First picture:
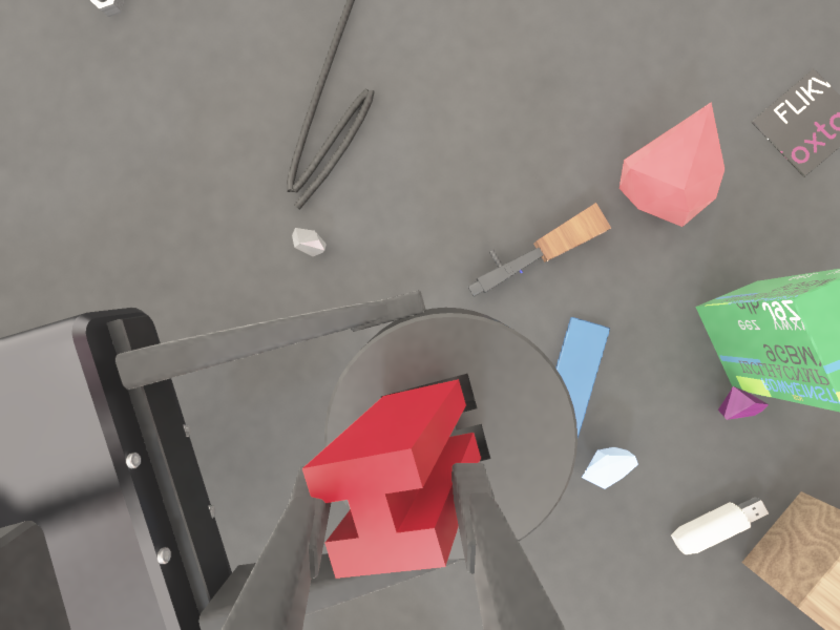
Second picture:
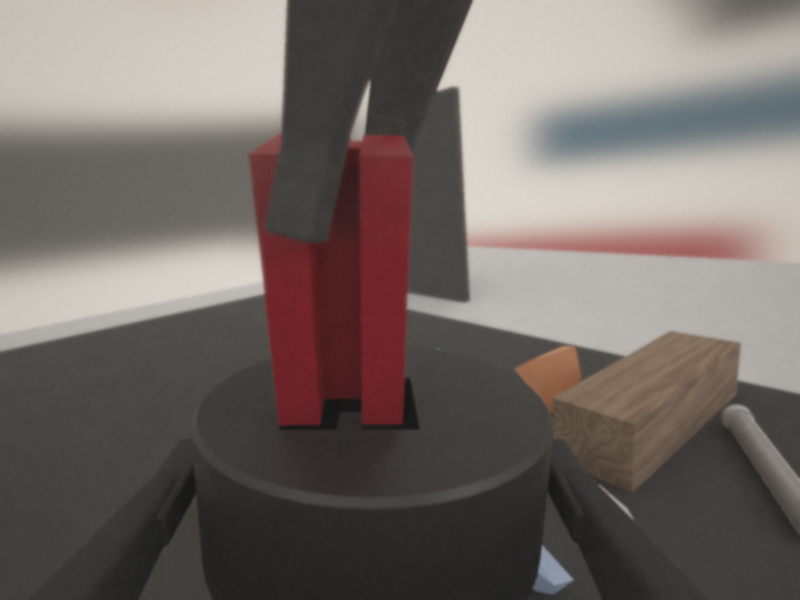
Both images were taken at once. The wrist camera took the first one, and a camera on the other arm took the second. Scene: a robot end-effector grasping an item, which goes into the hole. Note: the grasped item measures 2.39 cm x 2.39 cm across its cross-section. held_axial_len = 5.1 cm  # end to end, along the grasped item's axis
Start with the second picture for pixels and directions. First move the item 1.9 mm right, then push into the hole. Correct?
Not yet. Swing the item's rear end 14.1° to the far side, pivoting on its tip. Then make that move, and guide it straight in.

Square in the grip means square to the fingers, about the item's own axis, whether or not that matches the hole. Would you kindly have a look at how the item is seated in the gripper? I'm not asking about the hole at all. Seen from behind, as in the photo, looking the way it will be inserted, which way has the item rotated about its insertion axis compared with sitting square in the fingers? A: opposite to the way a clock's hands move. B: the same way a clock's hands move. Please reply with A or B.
A

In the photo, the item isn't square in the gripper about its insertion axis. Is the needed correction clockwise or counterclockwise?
Clockwise
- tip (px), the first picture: (431, 426)
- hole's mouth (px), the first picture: (435, 427)
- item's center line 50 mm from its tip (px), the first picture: (372, 514)
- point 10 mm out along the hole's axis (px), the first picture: (436, 438)
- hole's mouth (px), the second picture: (353, 400)
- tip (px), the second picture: (344, 386)
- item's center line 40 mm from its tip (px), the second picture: (339, 205)
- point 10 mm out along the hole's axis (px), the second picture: (353, 357)
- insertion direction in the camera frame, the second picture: [-0.02, 0.98, 0.21]
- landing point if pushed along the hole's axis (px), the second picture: (344, 402)
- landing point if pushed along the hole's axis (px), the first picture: (430, 422)

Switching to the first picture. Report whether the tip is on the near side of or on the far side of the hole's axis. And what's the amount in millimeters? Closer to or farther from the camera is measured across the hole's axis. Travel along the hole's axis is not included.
near side, 1.5 mm

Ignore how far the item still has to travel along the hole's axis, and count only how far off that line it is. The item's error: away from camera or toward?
Toward the camera.
